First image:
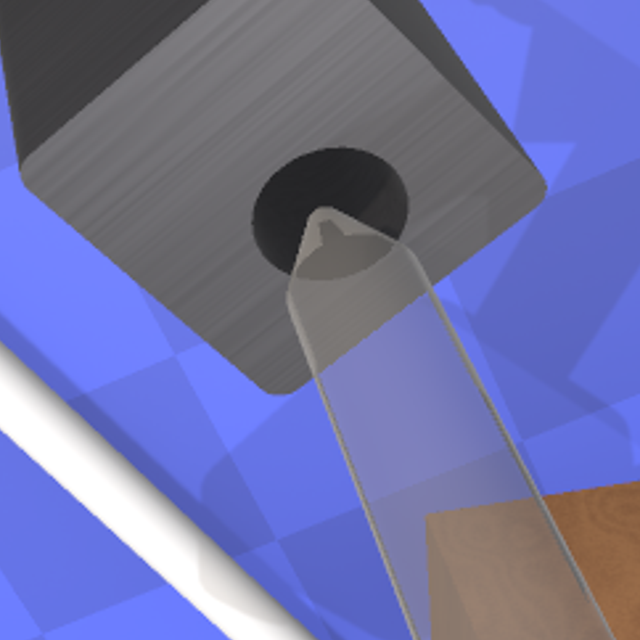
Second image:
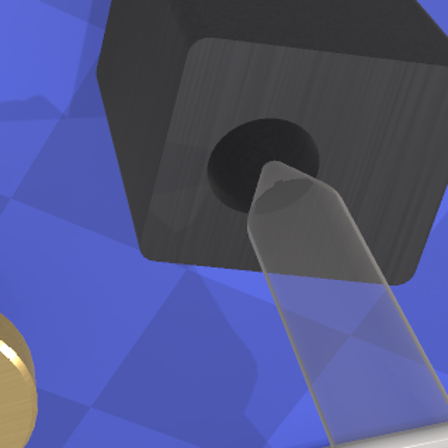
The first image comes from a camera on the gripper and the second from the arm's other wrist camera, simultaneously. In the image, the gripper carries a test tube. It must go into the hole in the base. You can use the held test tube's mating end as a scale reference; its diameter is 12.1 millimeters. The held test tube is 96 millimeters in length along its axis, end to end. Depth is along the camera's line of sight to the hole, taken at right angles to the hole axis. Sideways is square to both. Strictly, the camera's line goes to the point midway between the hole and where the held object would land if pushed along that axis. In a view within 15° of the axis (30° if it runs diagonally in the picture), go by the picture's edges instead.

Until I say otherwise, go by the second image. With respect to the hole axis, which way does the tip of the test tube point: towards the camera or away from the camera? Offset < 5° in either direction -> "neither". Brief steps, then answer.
Tip at (273, 170)
30 mm back along its center line: (345, 326)
If it were straight, that would be at (346, 327)
The difference has a component of 1.4 px towards the camera
At about 7.18 px/mm, that's 1.4 / 7.18 = 0.2 mm
Its rear end leans asin(0.2 / 30) = 0° that way
Final answer: neither
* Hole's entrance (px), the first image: (330, 215)
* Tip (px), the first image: (324, 220)
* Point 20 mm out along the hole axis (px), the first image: (392, 349)
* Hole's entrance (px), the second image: (263, 167)
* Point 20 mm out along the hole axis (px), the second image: (306, 263)
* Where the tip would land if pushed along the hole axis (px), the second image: (270, 164)
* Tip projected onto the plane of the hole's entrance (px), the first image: (320, 212)
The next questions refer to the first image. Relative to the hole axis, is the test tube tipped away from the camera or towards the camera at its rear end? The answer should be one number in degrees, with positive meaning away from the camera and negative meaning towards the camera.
0
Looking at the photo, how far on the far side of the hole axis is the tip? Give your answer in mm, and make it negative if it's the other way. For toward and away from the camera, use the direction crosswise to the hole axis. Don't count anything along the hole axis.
-0.7
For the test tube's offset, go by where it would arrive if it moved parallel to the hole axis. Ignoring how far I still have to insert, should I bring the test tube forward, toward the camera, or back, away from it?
I should bring it back.
